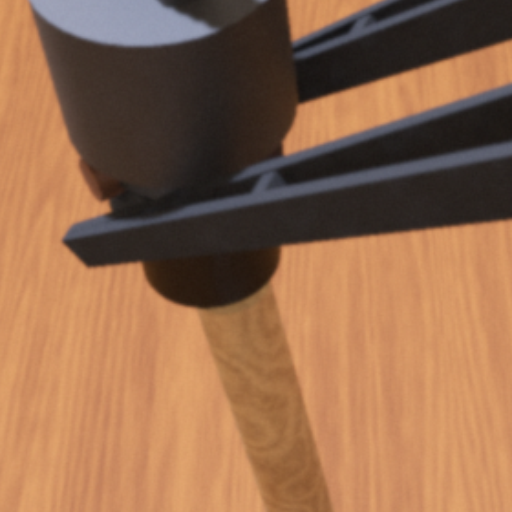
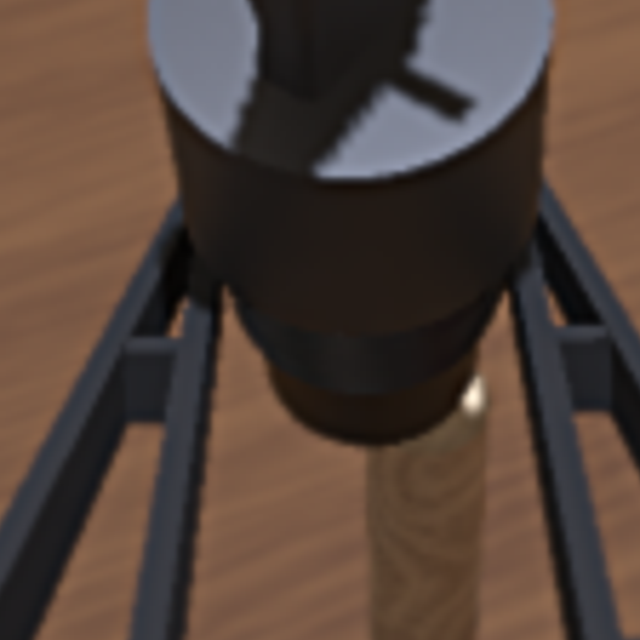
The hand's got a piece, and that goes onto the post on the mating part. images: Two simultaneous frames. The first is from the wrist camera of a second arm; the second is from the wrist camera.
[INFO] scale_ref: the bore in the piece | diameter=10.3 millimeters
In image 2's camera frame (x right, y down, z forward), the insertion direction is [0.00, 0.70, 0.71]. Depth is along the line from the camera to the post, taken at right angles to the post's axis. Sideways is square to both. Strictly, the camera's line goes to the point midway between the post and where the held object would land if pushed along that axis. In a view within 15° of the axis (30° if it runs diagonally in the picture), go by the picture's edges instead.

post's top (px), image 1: (230, 284)
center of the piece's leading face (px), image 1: (212, 257)
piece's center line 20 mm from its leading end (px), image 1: (187, 127)
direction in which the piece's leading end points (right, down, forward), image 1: [-0.05, 0.65, 0.76]
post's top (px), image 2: (426, 400)
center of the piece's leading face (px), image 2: (372, 350)
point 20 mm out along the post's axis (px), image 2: (428, 236)
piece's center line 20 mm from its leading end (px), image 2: (362, 198)
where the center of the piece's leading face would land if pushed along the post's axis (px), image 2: (373, 421)
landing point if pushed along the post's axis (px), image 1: (229, 311)

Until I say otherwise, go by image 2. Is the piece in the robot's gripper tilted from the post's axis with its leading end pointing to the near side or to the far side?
far side

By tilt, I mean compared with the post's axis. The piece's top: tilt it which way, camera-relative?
Away from the camera.

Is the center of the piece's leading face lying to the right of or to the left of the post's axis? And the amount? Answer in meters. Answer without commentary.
0.0040 m left

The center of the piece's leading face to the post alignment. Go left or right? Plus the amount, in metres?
0.0040 m right

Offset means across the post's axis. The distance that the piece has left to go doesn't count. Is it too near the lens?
Yes

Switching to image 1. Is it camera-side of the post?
Yes.

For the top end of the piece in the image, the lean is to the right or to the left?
right

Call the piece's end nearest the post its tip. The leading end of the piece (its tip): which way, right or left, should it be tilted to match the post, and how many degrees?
Right, 4°
